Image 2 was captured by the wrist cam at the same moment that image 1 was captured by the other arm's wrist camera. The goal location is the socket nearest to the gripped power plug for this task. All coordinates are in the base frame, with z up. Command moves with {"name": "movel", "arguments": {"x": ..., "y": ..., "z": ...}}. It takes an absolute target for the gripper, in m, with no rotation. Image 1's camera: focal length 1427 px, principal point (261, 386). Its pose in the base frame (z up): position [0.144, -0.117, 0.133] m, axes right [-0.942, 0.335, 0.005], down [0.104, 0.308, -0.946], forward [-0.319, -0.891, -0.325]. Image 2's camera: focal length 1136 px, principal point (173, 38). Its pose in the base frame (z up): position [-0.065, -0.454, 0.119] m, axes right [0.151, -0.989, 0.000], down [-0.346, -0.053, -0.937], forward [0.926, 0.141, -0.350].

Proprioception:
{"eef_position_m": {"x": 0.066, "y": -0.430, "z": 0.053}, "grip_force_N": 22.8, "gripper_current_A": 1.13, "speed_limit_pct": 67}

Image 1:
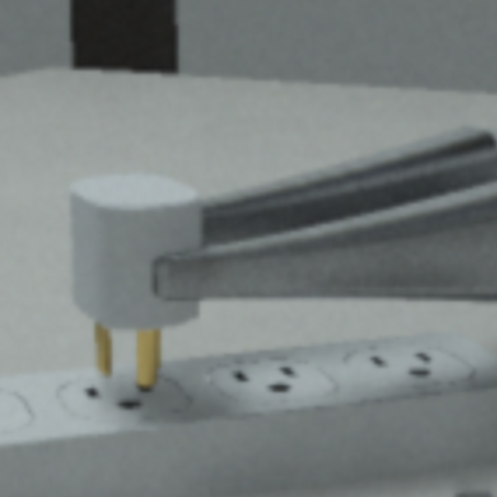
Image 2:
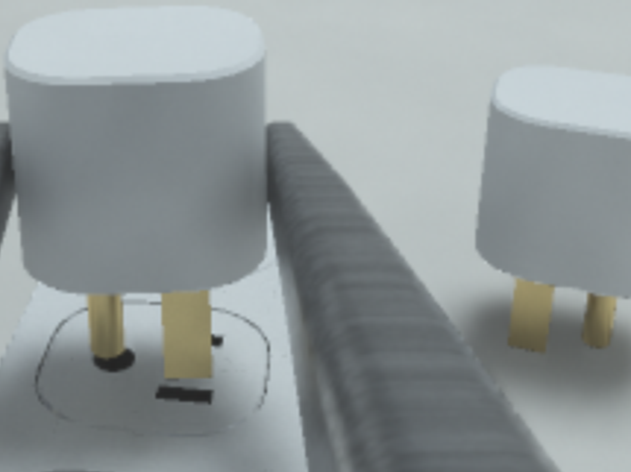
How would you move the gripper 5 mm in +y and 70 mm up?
{"name": "movel", "arguments": {"x": 0.066, "y": -0.425, "z": 0.123}}
